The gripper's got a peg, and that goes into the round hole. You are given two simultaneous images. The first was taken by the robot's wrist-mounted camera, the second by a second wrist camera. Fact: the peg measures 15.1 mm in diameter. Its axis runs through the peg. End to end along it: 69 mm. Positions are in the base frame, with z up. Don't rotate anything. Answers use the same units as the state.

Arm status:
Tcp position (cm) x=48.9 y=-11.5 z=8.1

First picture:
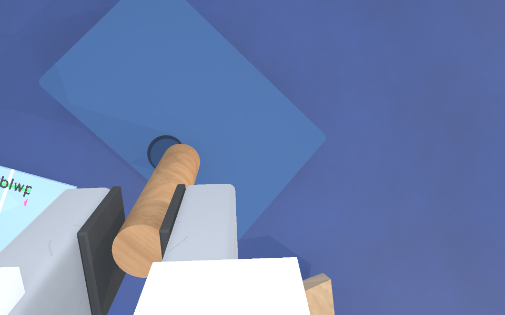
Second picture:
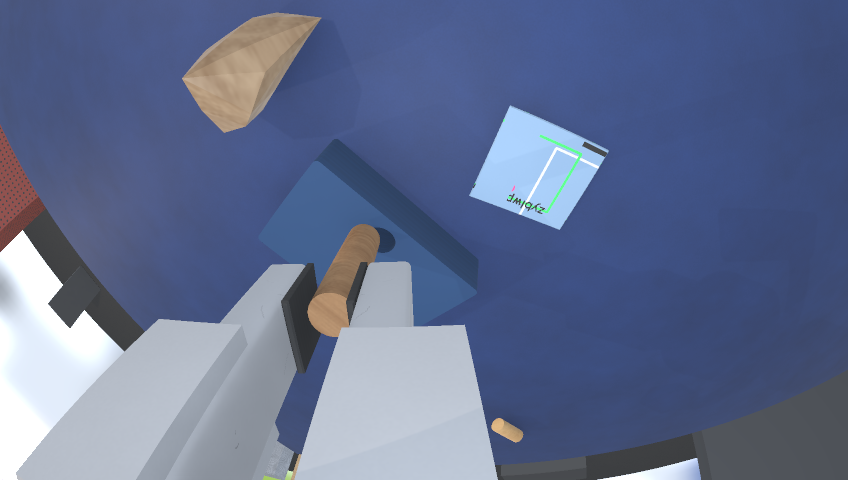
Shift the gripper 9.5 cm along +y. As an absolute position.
x=48.9 y=-2.0 z=8.1

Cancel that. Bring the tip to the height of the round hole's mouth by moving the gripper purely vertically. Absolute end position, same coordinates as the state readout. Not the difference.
x=48.9 y=-11.5 z=7.6
